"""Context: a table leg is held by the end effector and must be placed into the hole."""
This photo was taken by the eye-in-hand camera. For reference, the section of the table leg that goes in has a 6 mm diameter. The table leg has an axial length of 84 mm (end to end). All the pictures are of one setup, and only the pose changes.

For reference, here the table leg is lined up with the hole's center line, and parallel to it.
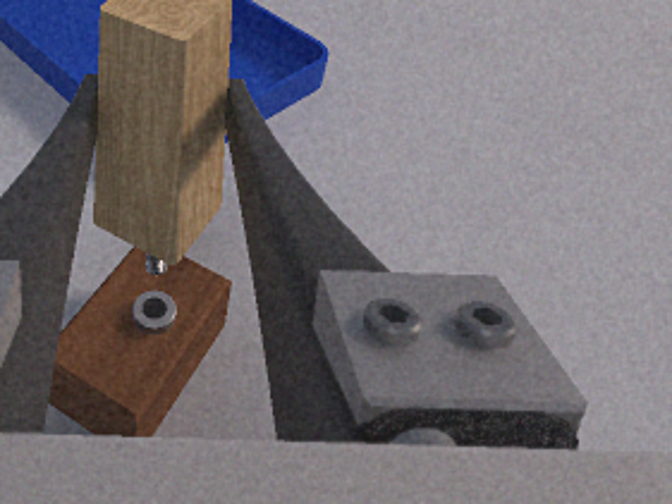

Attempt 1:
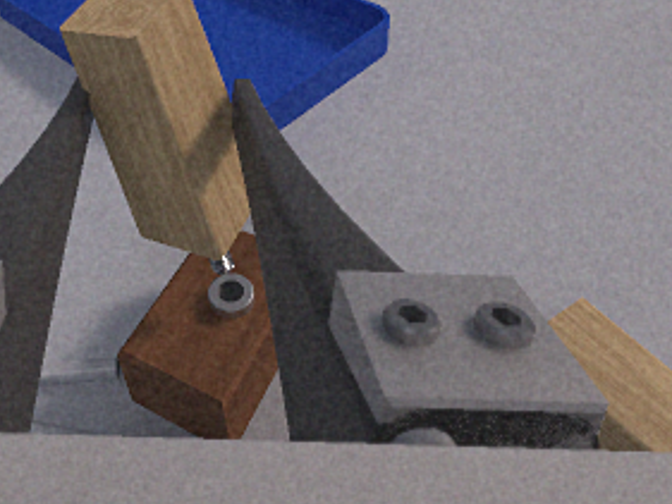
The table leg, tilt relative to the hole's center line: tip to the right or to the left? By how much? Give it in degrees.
right, 9°
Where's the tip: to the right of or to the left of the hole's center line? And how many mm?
left, 1.1 mm
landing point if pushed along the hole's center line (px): (226, 288)

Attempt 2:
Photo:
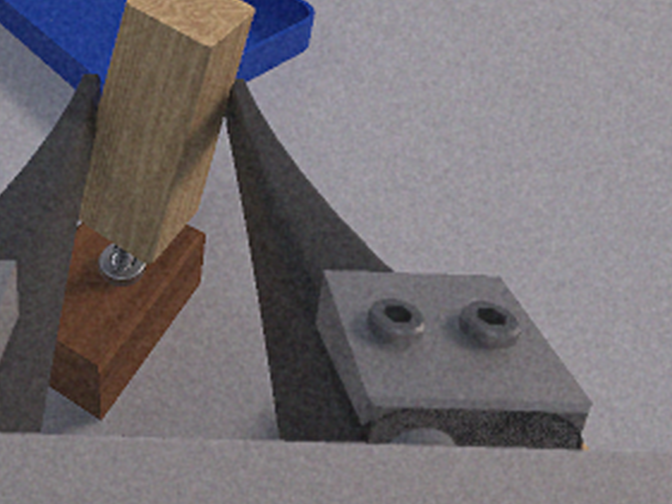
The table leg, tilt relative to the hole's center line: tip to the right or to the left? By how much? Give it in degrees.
left, 10°
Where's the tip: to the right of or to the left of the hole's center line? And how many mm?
left, 0.4 mm
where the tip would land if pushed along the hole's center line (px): (121, 264)

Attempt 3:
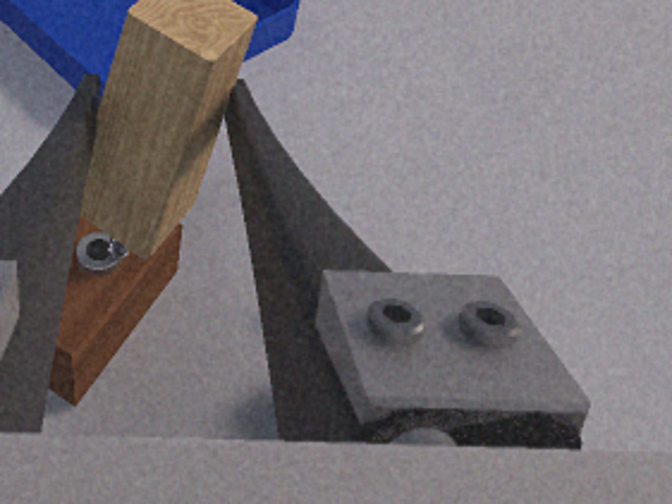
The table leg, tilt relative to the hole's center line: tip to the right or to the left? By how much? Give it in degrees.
left, 9°
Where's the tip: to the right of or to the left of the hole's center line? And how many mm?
right, 5.3 mm
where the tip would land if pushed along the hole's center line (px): (118, 251)

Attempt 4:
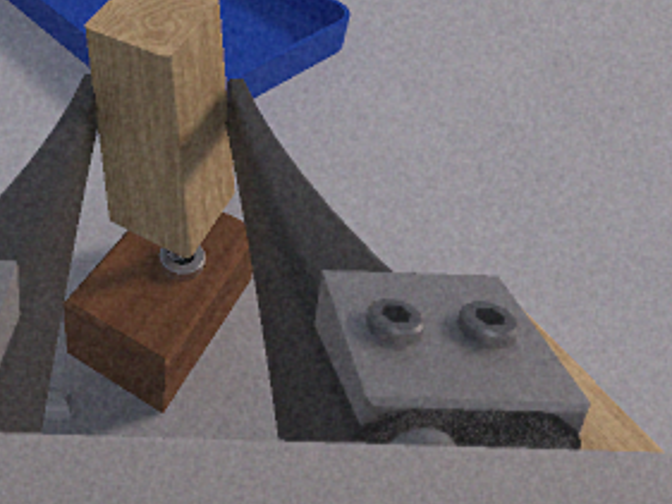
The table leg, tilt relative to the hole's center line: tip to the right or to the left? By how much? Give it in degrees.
right, 6°
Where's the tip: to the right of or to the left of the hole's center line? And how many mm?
left, 1.3 mm
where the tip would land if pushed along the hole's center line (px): (177, 253)

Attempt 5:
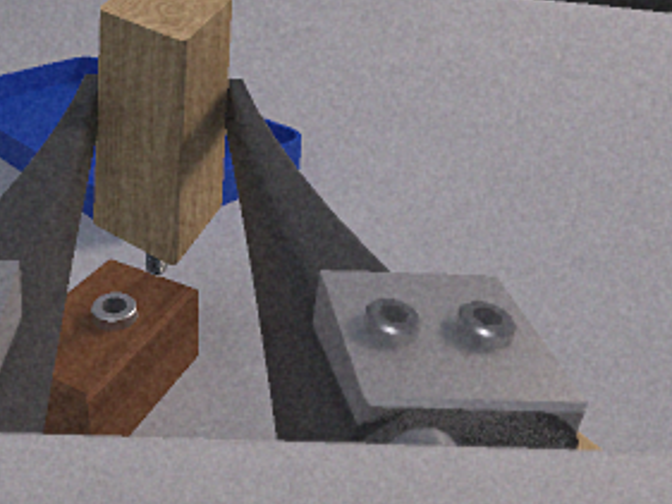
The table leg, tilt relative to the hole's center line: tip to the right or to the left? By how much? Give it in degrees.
left, 2°
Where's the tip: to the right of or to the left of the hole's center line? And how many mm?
right, 12.0 mm
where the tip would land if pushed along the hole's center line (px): (157, 304)

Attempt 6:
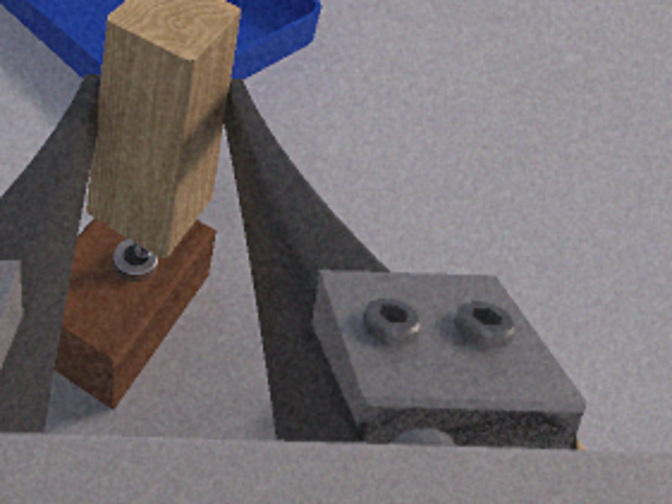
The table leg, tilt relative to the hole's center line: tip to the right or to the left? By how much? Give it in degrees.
left, 2°
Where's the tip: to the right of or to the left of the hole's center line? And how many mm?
right, 2.3 mm
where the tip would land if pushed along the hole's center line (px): (144, 255)

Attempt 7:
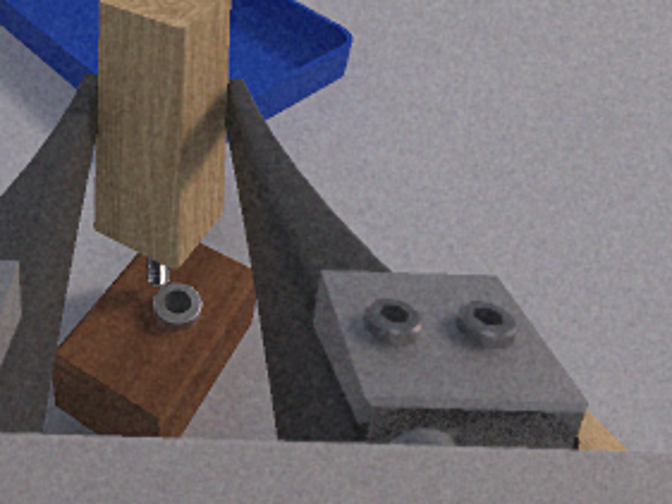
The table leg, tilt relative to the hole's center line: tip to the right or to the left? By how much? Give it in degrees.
right, 1°
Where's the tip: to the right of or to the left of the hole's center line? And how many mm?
left, 5.5 mm
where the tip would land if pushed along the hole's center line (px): (157, 281)
